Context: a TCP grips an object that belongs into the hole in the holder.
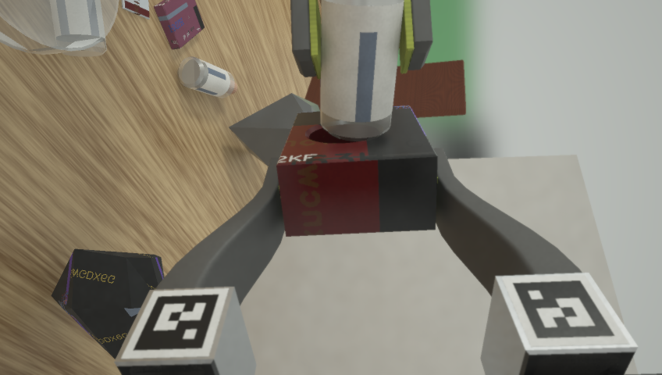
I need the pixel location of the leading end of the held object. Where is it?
[355, 128]
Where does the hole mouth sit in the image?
[344, 130]
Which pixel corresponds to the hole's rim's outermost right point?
[379, 128]
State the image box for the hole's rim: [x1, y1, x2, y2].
[308, 120, 379, 142]
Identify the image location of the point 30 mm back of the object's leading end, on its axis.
[361, 23]
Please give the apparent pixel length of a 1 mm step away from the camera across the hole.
0.9
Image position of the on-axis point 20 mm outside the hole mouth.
[339, 64]
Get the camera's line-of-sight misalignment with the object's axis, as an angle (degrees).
65°
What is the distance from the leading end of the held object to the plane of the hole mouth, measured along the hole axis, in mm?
1.6 mm
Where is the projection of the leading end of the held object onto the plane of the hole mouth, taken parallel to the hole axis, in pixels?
[355, 133]
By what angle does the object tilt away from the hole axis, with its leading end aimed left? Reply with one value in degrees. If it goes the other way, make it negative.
+6
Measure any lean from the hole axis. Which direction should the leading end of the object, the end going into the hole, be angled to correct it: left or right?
right
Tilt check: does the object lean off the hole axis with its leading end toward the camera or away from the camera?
away
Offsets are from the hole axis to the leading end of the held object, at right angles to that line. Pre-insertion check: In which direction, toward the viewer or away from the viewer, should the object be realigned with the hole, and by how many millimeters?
Away from the viewer, 4.0 mm
